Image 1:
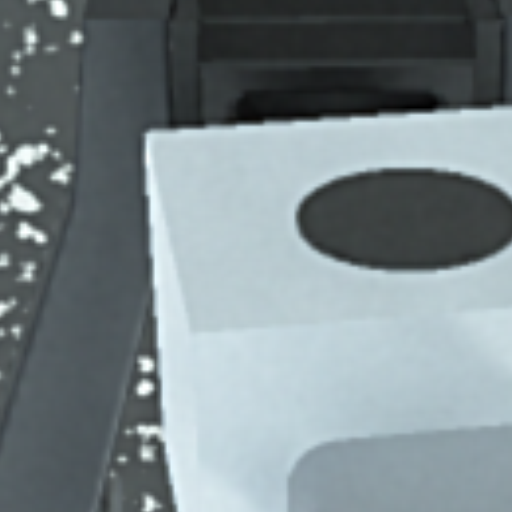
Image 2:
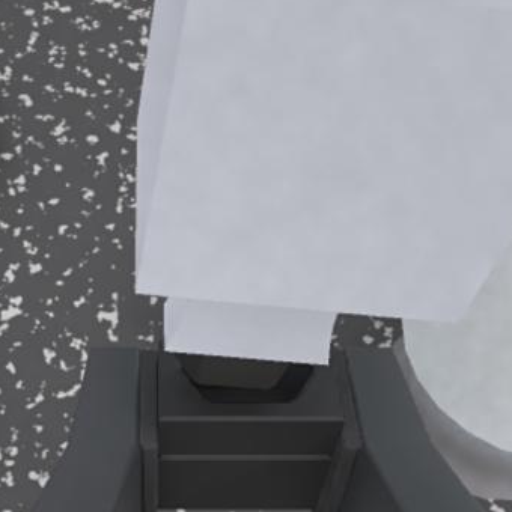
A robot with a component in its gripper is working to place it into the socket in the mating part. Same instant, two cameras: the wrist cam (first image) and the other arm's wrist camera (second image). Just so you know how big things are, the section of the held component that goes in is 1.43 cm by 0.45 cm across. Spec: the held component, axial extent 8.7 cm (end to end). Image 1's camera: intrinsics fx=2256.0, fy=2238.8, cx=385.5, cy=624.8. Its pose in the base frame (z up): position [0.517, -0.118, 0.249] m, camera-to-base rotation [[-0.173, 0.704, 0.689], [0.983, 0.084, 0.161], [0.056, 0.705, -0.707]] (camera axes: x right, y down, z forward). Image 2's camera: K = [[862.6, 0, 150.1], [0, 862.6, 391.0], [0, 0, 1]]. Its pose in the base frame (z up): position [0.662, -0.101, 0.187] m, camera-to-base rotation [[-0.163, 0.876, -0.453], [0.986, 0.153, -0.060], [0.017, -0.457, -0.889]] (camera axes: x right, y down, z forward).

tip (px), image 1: (311, 139)
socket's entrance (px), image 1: (337, 133)
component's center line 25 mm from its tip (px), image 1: (365, 282)
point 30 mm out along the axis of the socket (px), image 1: (347, 321)
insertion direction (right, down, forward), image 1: [-0.04, -0.60, 0.80]
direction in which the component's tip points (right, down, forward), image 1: [-0.18, -0.57, 0.80]
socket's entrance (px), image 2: (248, 377)
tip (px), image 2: (232, 372)
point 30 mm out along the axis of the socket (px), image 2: (279, 183)
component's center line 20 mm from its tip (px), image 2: (274, 249)
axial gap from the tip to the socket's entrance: 1 mm
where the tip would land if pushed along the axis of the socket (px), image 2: (231, 377)
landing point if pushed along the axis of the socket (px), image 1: (311, 133)

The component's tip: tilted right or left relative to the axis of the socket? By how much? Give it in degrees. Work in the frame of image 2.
7.4 degrees left

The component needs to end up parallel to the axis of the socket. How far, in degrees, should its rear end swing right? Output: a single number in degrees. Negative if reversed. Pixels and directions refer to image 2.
-7.4

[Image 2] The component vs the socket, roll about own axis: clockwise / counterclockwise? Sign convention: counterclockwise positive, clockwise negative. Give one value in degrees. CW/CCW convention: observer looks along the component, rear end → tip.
0.0

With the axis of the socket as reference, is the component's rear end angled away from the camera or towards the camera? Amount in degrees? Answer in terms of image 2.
3.0 degrees away

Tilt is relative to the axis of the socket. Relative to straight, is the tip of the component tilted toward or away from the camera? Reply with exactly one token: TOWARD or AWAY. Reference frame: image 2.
TOWARD
